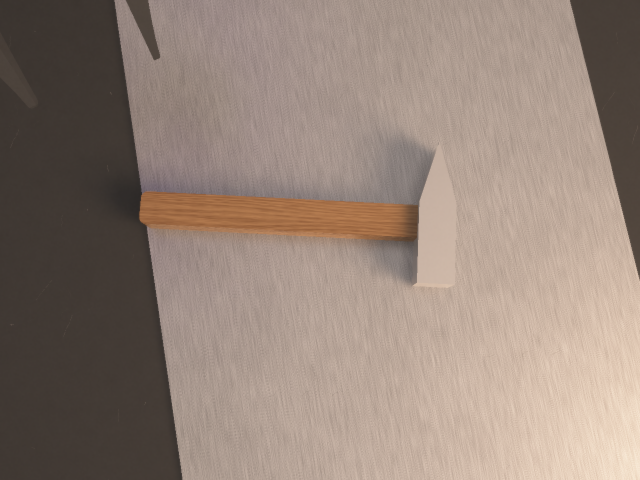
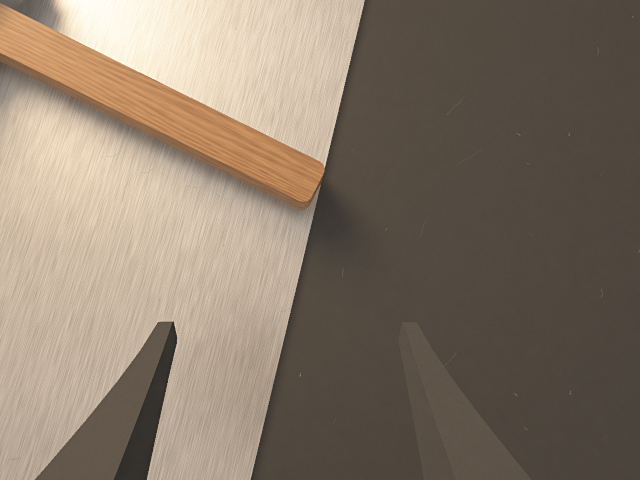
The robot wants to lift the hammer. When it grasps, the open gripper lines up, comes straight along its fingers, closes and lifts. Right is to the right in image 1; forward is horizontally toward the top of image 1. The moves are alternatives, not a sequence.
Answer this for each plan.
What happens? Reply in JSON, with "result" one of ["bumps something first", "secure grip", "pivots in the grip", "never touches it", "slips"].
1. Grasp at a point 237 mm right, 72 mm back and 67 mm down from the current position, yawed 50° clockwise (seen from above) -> {"result": "secure grip"}
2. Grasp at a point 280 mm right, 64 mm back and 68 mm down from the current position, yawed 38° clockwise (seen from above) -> {"result": "bumps something first"}
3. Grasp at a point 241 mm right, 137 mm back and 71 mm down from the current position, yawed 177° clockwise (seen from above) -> {"result": "never touches it"}
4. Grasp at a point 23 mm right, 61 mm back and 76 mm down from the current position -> {"result": "slips"}
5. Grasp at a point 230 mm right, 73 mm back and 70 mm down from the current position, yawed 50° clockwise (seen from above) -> {"result": "secure grip"}
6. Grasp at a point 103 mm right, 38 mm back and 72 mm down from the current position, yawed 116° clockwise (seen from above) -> {"result": "bumps something first"}
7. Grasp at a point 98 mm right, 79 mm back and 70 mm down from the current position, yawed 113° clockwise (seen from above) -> {"result": "pivots in the grip"}
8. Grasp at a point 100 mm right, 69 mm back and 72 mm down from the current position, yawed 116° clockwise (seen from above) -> {"result": "pivots in the grip"}
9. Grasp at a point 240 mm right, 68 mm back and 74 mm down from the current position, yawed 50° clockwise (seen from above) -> {"result": "secure grip"}
